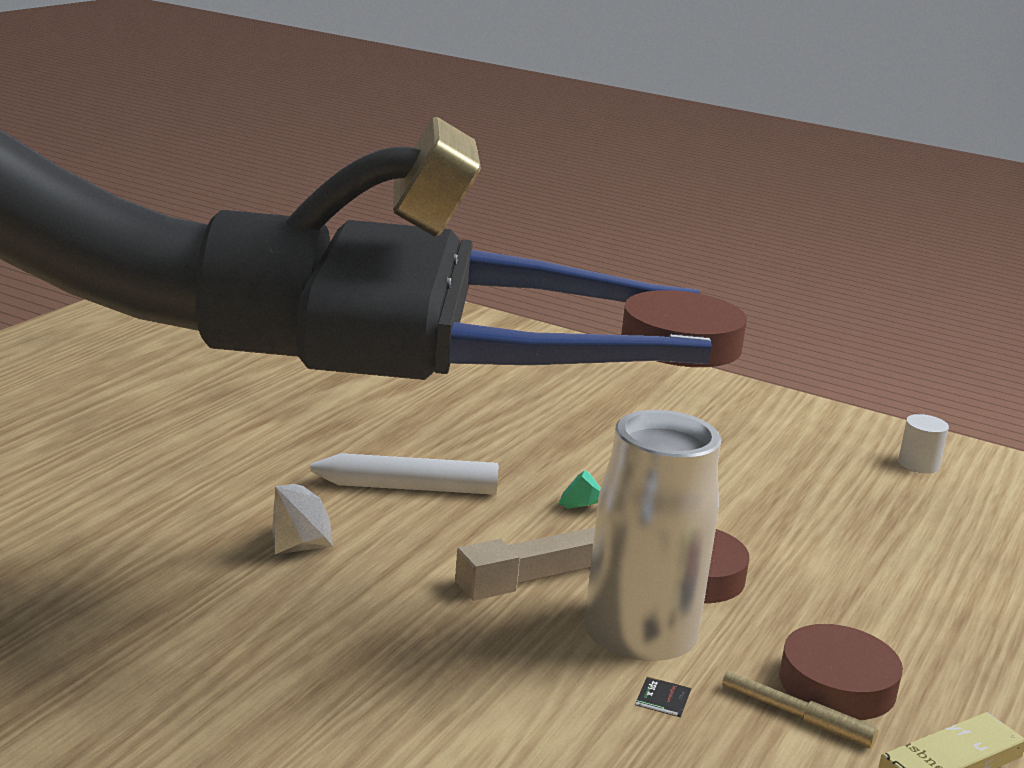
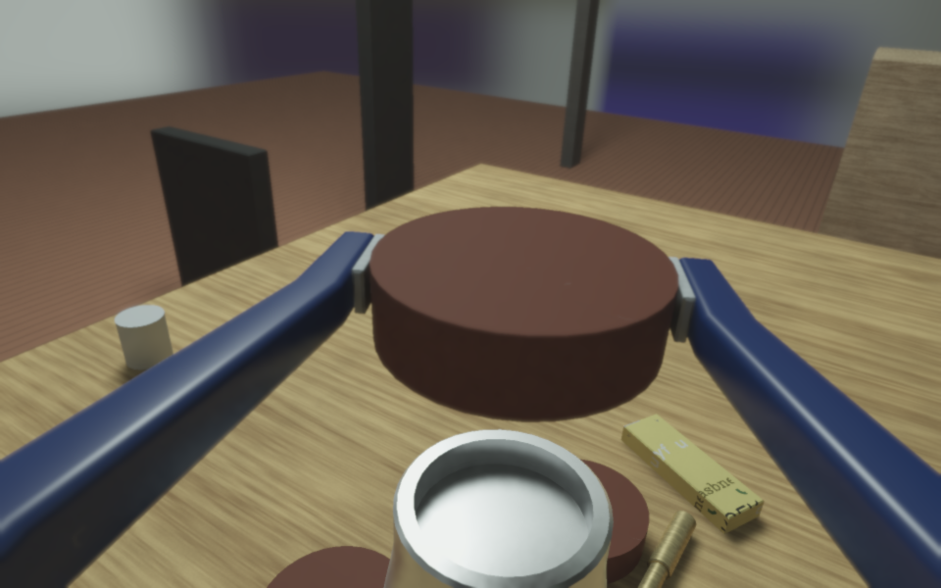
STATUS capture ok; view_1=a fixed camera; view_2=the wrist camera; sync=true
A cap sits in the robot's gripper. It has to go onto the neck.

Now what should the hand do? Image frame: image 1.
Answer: It's lined up and straight, so slide it straight on.
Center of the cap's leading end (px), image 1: [681, 343]
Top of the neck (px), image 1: [668, 431]
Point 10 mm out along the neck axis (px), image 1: [671, 412]
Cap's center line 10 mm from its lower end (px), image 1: [684, 323]
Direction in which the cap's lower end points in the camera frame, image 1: [-0.08, 0.92, 0.39]
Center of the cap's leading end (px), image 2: [516, 331]
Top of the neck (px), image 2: [502, 498]
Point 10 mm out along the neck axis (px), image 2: [505, 466]
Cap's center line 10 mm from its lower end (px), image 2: [520, 286]
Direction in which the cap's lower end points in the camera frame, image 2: [-0.03, 0.89, 0.46]
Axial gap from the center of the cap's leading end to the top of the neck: 44.9 mm
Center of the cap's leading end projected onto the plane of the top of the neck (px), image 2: [502, 498]
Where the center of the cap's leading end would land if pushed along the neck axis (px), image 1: [669, 431]
